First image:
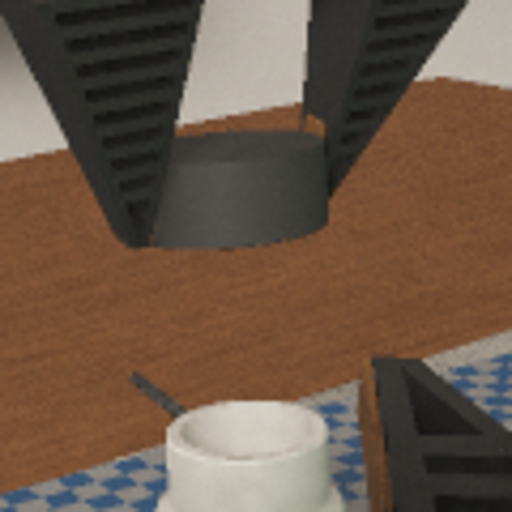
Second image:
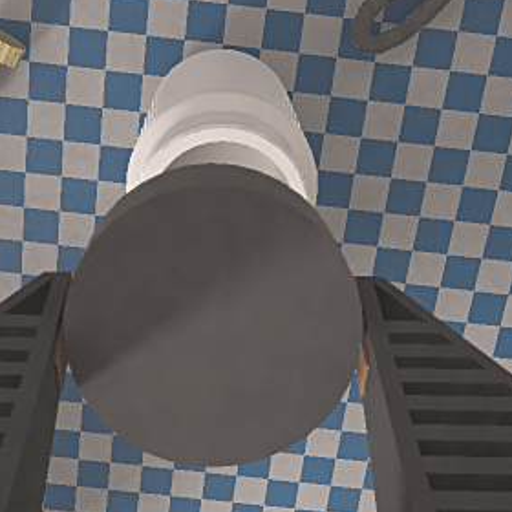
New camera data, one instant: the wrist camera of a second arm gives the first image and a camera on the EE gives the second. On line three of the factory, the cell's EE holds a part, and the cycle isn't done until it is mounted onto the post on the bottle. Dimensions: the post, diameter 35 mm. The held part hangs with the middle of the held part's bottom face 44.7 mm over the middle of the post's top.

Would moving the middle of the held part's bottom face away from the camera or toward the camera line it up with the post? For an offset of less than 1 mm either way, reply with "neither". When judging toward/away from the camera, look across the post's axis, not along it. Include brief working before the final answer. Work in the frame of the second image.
The second image: leading end at [212, 295], post at [222, 213]
The first image: leading end at [230, 227], post at [246, 428]
Let g be the gap along the axis, d the offset away from the second image's camera, and s the offset to the right in the second image
s ≈ -1.7 mm
In the second image it looks 12.4 mm out along the axis: 0.28 g + 0.96 d + 0.02 s = 12.4
In the first image it looks 41.1 mm out along the axis: 0.93 g - 0.3 d + 0.23 s = 41.1
Solving: g = 44.6 mm, d = -0.1 mm
So: neither
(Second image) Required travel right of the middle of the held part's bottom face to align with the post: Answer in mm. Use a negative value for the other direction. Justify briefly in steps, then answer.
Leading end at [212, 295], post at [222, 213]
Gap along the axis ≈ 44.7 mm
Pushed straight on, it lands at [213, 212]
Its miss has a component of 8.4 px left
Scale that way ≈ 5.06 px/mm
Offset = 8.4 / 5.06 = 1.7 mm
So: 1.7
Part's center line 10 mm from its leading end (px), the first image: [226, 179]
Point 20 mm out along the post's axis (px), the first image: [242, 340]
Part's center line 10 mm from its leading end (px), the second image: [212, 316]
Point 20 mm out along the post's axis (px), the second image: [222, 245]
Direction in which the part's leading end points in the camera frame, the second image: [0.01, -0.32, 0.95]
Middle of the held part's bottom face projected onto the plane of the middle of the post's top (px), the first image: [240, 430]
